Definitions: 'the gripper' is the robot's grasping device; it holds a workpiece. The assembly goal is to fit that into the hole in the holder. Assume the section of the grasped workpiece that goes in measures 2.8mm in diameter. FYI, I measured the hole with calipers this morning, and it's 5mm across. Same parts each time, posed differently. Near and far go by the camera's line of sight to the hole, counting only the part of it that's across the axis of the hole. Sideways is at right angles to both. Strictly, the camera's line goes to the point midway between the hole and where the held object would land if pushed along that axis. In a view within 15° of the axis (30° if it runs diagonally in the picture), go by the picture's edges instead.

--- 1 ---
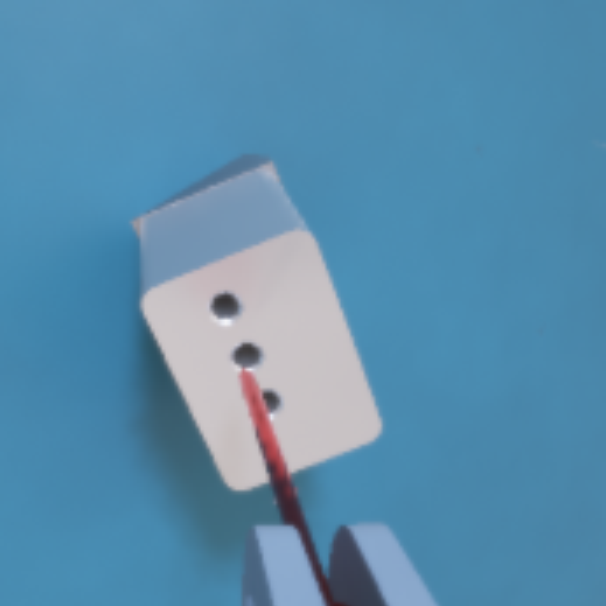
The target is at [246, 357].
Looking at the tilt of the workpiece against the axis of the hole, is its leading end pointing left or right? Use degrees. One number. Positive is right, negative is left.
-2

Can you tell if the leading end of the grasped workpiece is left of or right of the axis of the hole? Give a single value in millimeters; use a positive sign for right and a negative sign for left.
-1.1
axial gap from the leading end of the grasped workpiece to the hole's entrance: 9.1 mm

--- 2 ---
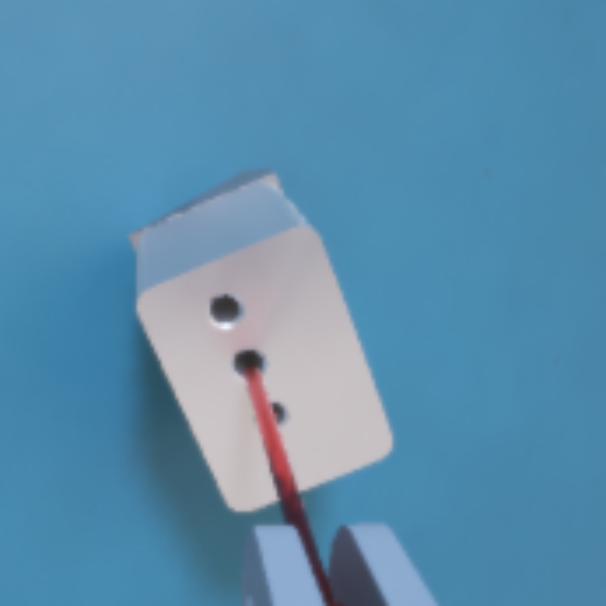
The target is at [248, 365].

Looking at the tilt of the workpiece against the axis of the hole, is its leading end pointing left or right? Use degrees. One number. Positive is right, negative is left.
0

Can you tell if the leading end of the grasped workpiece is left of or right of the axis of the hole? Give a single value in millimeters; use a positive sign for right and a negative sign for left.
0.0
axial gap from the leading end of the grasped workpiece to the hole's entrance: 0.2 mm

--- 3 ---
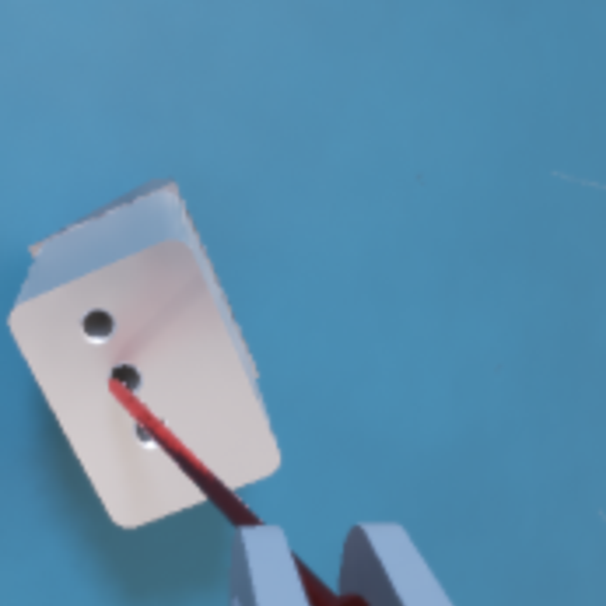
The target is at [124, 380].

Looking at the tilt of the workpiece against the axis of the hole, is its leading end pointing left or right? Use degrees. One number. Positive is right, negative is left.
-21

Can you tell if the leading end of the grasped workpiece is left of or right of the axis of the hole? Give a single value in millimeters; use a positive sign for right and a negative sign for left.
-2.6
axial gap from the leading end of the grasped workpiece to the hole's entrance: 2.2 mm

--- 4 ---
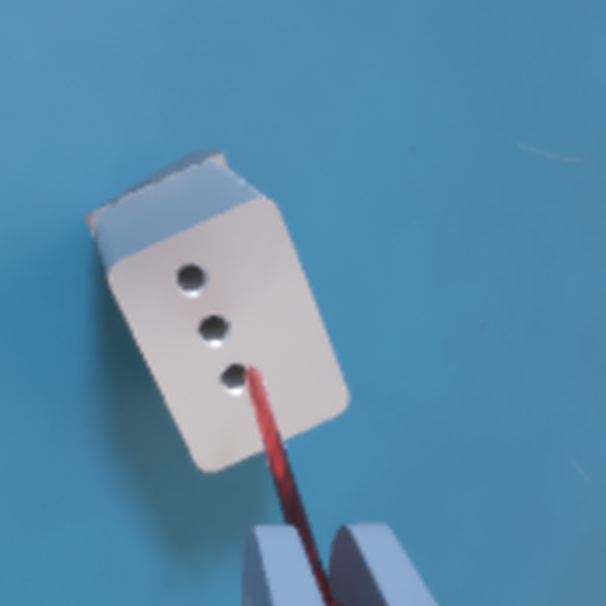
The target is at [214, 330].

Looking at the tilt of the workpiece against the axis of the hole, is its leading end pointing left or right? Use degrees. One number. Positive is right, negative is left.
6

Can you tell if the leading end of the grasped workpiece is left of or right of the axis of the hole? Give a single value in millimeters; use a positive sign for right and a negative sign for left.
2.0
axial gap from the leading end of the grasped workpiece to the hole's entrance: 12.0 mm

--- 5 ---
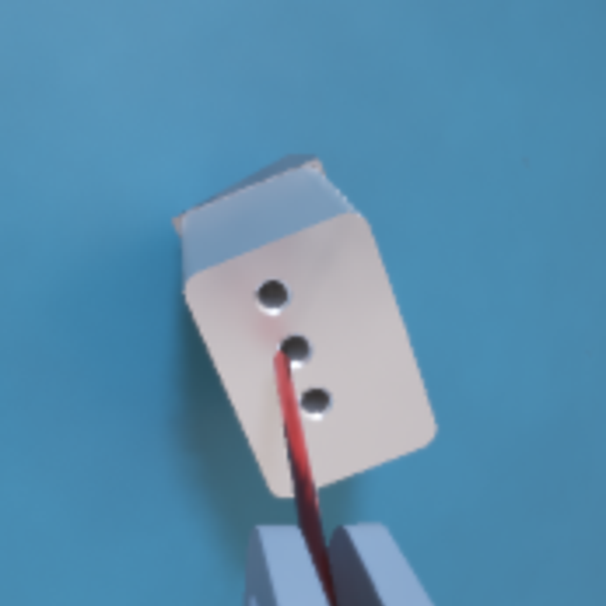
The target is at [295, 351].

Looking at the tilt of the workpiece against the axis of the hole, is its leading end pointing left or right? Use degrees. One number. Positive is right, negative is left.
3

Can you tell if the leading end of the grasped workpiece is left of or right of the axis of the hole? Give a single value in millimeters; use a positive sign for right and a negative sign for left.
-2.6
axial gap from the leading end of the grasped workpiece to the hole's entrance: 0.5 mm

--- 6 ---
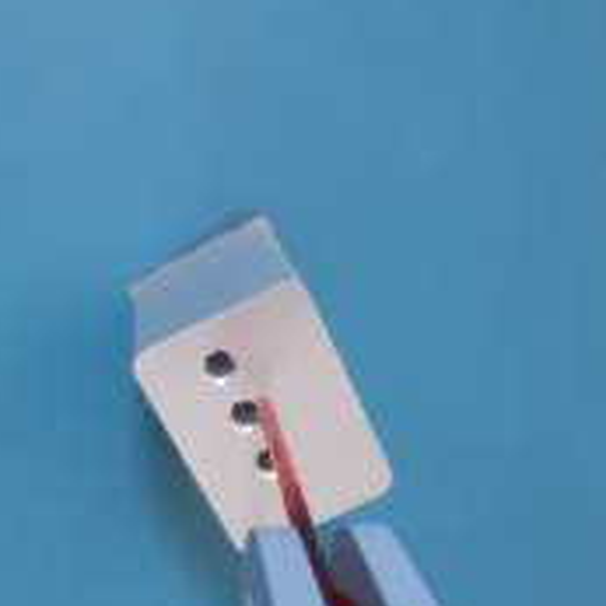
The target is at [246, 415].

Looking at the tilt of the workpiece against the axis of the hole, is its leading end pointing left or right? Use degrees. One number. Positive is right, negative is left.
0

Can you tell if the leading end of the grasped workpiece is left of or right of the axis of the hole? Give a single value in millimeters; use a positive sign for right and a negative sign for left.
3.5
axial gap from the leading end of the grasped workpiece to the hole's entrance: 1.4 mm

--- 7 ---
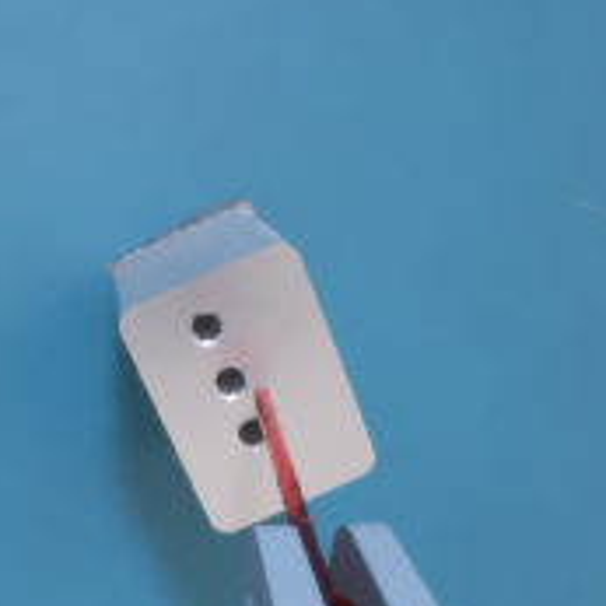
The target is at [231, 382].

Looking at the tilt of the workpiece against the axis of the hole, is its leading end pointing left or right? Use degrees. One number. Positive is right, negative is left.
4

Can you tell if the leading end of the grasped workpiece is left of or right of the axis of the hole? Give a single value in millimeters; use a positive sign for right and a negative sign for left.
3.9
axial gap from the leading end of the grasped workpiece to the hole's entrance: 0.9 mm
